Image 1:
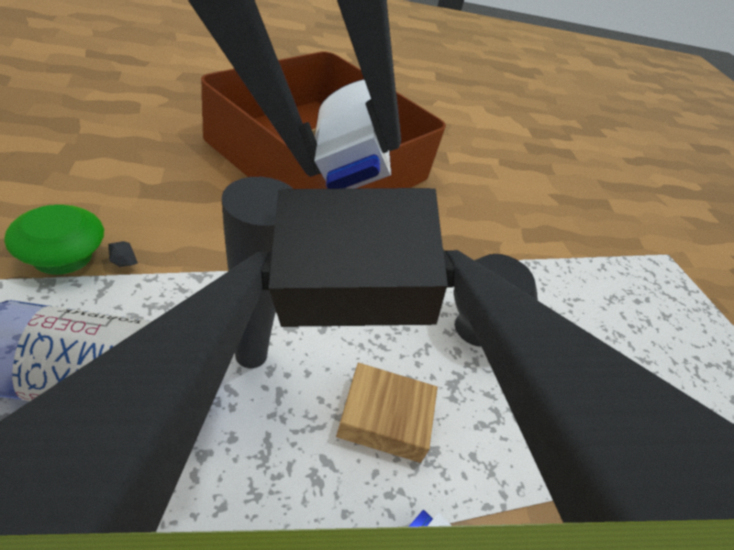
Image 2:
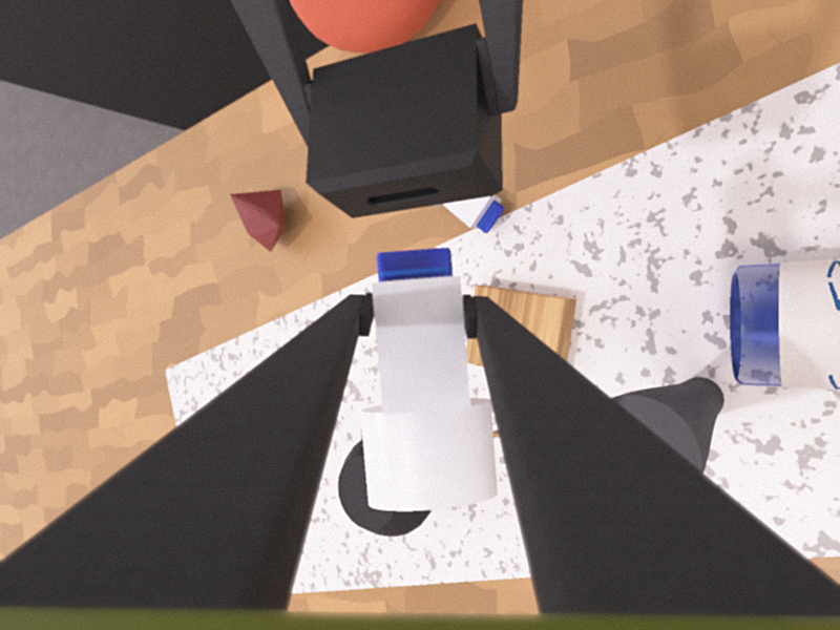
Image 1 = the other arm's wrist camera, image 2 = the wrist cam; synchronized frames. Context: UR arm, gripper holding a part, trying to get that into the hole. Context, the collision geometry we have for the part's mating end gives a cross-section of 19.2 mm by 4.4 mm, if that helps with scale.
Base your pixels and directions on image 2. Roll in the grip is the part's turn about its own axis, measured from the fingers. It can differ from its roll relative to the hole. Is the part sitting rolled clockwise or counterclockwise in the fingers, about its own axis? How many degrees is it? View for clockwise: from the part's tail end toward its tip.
Clockwise, 1 degree
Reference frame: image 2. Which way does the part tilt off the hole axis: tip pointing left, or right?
Left
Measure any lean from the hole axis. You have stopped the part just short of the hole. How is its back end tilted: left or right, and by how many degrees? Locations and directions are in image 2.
Right, 6°
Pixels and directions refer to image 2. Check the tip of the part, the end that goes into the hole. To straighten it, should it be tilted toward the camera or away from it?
Away from it
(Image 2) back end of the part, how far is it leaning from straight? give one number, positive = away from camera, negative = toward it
+16°
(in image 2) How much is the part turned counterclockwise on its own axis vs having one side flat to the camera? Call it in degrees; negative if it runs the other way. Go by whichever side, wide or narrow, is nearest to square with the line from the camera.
-1
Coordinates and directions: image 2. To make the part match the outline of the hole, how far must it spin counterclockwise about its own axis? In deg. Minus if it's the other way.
23
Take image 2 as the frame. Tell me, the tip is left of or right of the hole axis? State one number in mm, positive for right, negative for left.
3
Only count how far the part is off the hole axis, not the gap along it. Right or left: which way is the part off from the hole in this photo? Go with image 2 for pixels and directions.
It's off to the right.
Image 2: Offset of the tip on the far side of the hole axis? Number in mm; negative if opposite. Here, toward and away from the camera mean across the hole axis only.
0
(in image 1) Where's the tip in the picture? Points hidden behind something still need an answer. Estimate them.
(352, 179)
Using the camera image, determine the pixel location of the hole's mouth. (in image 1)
(361, 209)
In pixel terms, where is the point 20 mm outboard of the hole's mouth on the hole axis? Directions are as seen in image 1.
(360, 162)
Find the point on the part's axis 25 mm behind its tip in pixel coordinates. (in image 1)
(353, 144)
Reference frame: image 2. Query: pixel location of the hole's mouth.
(402, 197)
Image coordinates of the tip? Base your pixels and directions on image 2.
(413, 250)
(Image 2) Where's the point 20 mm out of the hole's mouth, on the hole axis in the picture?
(400, 271)
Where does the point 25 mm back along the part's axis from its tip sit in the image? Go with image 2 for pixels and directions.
(421, 347)
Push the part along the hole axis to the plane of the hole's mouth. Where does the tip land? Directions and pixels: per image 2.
(414, 198)
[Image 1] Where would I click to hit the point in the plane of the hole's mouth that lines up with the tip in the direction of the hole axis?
(352, 213)
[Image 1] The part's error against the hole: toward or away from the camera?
Away
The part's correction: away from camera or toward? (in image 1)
Toward the camera.
